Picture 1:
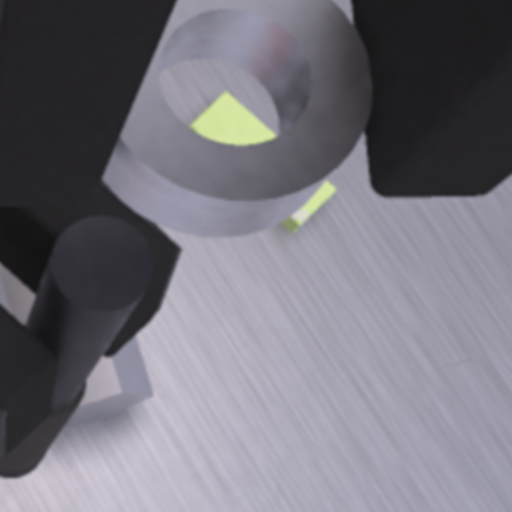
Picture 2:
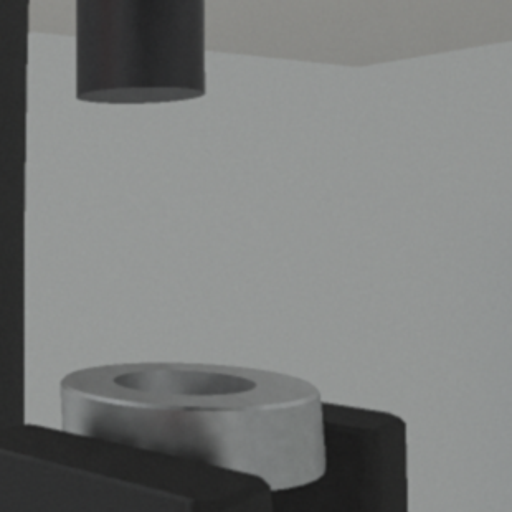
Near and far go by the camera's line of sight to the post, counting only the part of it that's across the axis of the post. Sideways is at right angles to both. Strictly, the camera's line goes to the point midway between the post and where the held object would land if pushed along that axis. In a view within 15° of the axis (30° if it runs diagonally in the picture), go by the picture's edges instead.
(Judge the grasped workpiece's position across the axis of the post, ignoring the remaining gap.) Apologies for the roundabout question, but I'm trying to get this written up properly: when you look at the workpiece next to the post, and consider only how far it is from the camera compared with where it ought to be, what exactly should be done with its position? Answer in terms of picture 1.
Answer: Move it closer to the camera
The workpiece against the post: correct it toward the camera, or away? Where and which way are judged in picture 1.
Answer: toward the camera
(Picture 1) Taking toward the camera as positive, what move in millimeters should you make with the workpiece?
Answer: 3.7 mm
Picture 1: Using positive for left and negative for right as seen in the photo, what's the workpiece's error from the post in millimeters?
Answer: -2.4 mm
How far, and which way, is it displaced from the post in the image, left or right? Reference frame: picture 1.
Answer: 2.4 mm right
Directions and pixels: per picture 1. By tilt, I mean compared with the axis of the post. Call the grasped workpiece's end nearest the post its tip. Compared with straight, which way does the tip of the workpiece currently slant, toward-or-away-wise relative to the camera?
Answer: Toward the camera
